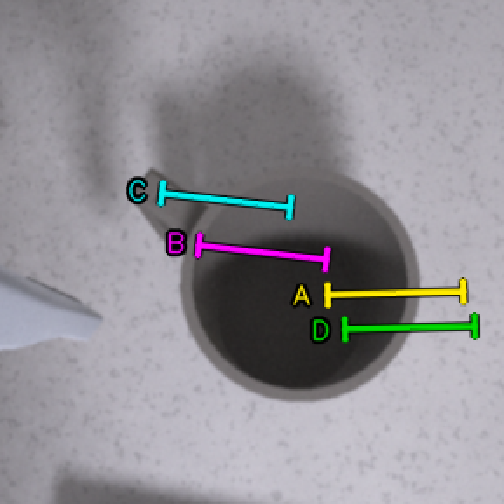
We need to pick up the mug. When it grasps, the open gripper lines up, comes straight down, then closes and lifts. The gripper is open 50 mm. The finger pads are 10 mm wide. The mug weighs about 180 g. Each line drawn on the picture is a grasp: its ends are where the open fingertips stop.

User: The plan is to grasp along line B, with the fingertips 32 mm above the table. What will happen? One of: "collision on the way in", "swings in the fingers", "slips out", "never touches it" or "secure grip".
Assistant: collision on the way in
